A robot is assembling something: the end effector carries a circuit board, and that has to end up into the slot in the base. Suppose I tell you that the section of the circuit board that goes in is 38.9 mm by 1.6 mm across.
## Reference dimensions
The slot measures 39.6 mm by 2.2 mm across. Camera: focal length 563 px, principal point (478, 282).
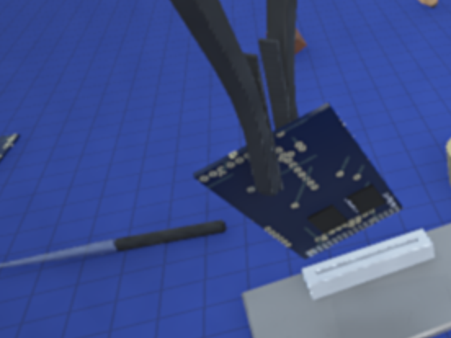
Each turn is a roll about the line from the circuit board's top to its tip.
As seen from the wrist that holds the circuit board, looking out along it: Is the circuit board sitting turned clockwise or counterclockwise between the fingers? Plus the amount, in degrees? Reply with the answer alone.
counterclockwise, 30°
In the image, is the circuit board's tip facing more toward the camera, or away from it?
away
